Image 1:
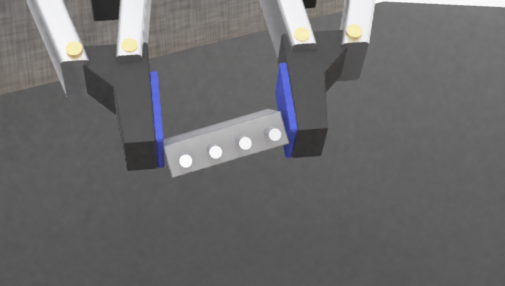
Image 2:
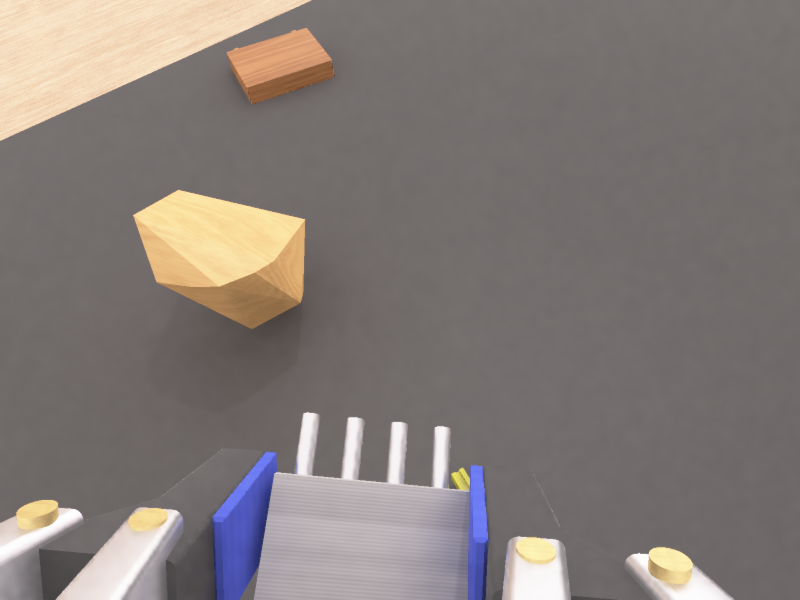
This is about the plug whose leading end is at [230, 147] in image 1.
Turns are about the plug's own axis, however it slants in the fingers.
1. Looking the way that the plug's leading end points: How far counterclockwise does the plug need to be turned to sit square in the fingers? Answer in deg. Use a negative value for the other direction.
12.2
